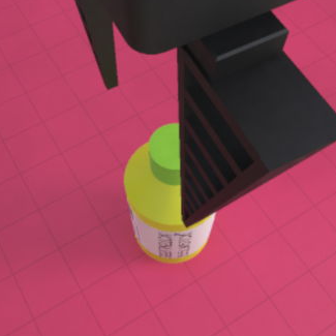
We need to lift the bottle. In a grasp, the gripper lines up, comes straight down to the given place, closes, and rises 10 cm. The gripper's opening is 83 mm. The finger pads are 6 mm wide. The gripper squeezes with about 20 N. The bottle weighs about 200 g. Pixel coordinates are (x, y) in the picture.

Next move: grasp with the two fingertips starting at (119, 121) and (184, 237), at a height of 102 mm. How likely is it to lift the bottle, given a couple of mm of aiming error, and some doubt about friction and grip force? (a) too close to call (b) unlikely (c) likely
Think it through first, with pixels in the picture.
Way in: clear.
The fingers overlap it by 22 mm from their tips.
They meet a corner or a slope.
That's too steep for friction to hold.
Answer: b
